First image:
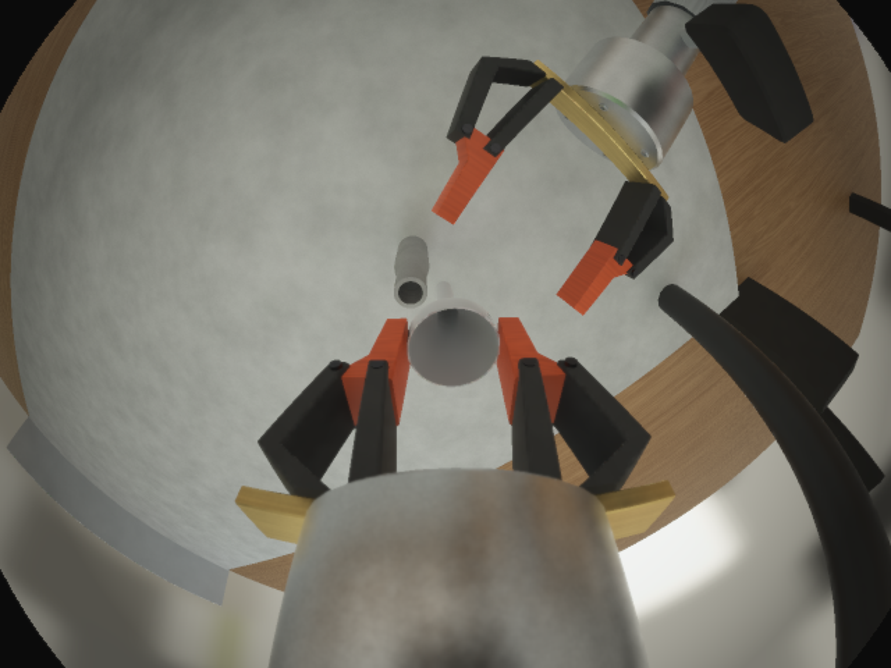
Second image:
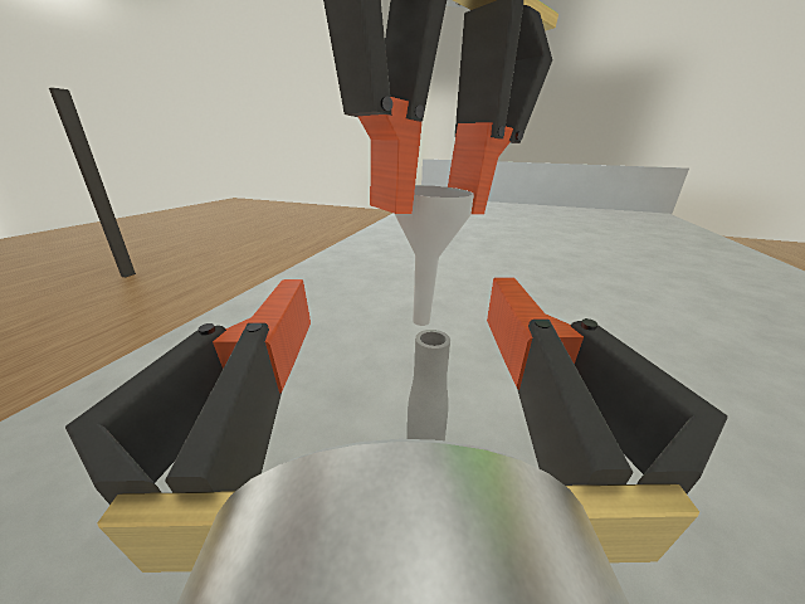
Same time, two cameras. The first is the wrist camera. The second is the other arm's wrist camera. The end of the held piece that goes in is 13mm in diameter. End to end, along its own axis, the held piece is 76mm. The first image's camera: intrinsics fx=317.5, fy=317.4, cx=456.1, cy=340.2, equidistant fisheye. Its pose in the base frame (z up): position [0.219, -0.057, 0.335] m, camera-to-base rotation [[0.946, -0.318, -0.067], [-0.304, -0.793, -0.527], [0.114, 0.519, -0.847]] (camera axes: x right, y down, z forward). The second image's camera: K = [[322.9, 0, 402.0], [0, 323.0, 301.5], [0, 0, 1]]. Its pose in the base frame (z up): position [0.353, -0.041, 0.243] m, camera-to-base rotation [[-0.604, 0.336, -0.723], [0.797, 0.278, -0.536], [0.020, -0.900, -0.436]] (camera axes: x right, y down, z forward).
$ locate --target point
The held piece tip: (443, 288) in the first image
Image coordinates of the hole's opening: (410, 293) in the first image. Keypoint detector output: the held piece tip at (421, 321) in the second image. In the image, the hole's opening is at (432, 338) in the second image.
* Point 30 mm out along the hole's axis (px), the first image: (409, 310)
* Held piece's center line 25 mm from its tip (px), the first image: (446, 303)
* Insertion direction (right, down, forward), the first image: [-0.11, -0.52, 0.85]
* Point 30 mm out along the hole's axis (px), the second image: (435, 300)
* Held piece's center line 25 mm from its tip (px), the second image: (424, 283)
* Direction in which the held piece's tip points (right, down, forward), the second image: [-0.05, 0.89, 0.45]
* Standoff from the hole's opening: 26.7 mm
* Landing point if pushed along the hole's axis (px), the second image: (419, 357)
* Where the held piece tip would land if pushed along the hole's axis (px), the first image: (440, 274)

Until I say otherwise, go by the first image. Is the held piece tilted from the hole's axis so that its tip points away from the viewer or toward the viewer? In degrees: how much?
Away, 2 degrees

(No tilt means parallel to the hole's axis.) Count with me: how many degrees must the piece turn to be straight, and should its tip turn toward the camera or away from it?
2 degrees, toward the camera.

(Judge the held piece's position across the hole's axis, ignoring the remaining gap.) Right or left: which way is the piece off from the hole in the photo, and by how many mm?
Right, 22.5 mm

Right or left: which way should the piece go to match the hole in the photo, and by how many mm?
Left, 22.5 mm

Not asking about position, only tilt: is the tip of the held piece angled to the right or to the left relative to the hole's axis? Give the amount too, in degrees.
Right, 1 degree

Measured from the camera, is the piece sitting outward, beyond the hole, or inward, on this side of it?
Inward

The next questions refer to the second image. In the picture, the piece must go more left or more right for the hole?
More right
